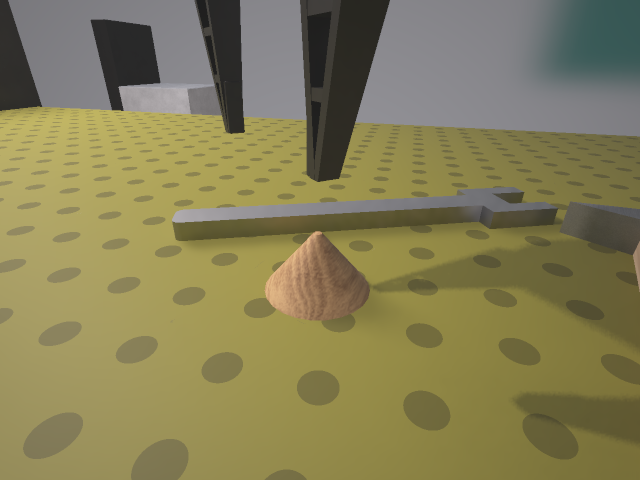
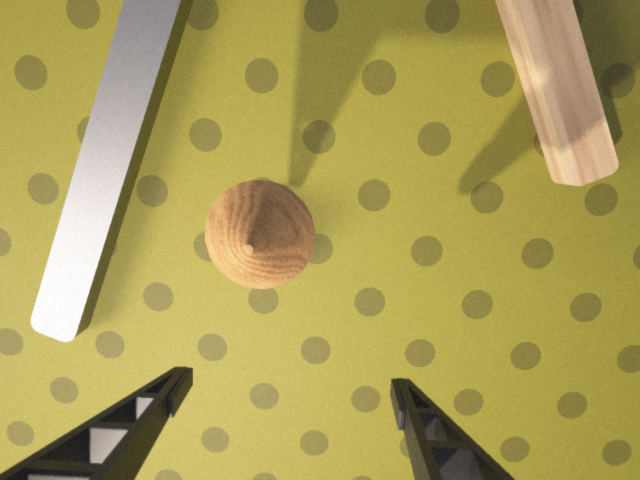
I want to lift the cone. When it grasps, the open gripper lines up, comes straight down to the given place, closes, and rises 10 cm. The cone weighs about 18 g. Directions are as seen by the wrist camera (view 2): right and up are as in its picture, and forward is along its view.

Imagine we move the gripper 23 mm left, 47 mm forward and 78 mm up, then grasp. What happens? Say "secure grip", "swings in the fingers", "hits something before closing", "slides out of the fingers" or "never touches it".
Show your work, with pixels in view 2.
Open fingertips: (171, 170) and (321, 177)
Their height above the table: 22 mm
Way in: clear.
Between the pads: nothing. They close 19 mm to the side of it.
Answer: never touches it

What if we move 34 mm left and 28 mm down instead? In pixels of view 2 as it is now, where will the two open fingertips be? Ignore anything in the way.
(94, 456) and (290, 468)

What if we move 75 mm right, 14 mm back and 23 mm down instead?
(418, 462) and (636, 474)

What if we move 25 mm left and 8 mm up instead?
(122, 351) and (318, 362)

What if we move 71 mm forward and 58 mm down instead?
(233, 447) and (367, 455)

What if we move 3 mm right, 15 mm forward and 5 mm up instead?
(211, 350) and (391, 360)

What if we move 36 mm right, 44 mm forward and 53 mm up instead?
(303, 225) and (456, 233)

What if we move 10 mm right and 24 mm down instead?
(220, 445) and (418, 456)

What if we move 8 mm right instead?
(215, 375) and (412, 386)
